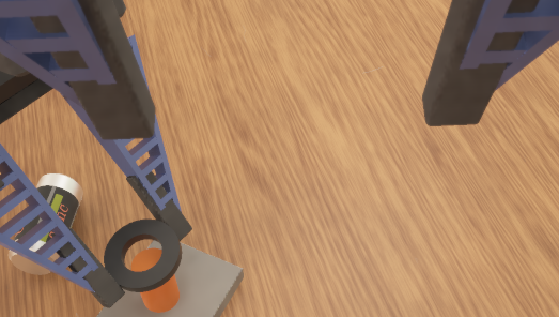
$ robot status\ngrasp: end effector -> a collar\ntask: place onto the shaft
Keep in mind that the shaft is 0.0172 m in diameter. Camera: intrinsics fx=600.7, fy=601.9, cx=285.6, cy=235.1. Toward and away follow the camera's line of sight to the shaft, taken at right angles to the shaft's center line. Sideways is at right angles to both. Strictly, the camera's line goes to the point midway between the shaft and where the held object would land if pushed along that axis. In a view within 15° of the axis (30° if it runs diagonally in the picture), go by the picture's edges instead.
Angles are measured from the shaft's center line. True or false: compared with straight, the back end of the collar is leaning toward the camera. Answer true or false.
true
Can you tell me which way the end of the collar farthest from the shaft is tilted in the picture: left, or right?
Left
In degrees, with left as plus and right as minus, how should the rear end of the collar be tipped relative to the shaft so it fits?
-8°
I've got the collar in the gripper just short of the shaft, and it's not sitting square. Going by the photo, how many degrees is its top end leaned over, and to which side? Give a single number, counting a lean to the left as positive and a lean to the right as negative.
8°
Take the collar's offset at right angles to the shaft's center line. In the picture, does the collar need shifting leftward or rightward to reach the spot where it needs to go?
It needs shifting rightward.
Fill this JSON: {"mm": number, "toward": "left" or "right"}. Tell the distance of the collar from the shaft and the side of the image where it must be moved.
{"mm": 1.6, "toward": "right"}
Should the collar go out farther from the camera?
No
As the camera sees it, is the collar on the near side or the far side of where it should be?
the far side
